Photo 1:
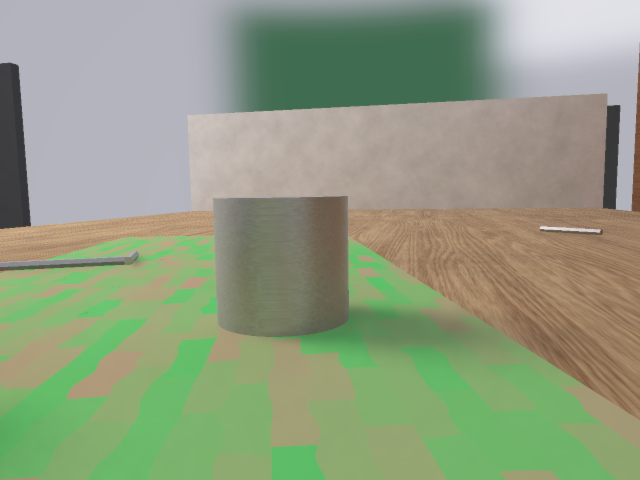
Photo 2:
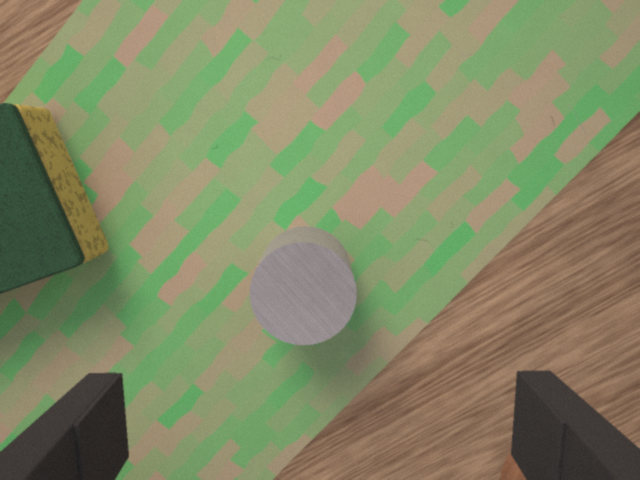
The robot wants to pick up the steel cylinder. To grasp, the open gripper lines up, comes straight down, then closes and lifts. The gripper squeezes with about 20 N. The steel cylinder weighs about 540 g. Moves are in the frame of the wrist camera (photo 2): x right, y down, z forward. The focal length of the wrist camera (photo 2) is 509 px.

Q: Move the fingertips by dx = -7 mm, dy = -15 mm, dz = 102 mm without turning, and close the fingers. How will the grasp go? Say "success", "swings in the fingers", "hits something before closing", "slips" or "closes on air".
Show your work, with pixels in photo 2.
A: Open fingertips: (203, 295) and (404, 294)
Their height above the table: 47 mm
Way in: clear.
Between the pads: nothing. They close 5 mm short of it.
Answer: closes on air

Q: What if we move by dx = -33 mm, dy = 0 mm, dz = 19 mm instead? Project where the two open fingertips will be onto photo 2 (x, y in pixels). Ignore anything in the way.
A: (24, 388) and (353, 387)

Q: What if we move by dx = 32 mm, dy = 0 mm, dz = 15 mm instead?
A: (280, 394) and (621, 392)

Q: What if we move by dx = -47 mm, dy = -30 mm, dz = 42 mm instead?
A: (21, 265) and (303, 264)

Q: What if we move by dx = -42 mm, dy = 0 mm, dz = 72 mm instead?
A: (84, 345) and (319, 344)
